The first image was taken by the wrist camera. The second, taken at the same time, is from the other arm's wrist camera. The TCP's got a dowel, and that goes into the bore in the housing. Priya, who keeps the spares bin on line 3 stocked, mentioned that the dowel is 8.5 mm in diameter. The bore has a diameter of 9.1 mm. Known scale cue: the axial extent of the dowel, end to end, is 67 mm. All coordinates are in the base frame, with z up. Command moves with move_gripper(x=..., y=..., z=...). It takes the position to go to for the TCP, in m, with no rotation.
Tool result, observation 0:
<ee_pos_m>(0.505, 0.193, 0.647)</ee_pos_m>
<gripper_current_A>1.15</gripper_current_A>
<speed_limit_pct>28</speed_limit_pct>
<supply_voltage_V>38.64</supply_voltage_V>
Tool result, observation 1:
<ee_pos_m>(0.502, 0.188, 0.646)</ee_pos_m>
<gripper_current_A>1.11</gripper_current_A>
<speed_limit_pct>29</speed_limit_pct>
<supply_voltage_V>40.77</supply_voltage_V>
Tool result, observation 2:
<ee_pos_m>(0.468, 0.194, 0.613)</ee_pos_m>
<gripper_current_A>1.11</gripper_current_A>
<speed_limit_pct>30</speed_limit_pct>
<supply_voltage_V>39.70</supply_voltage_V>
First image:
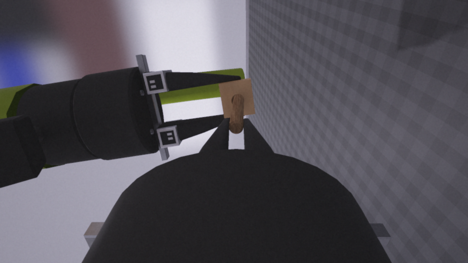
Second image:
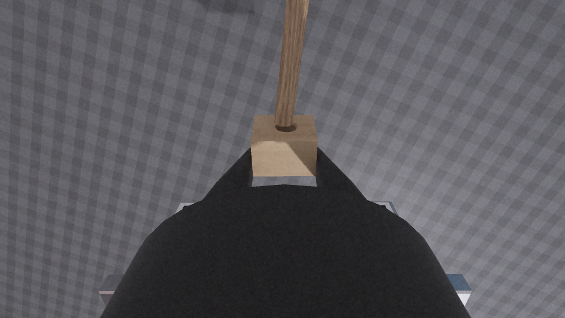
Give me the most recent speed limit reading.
30%
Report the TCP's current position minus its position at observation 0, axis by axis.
(-0.037, 0.001, -0.034)
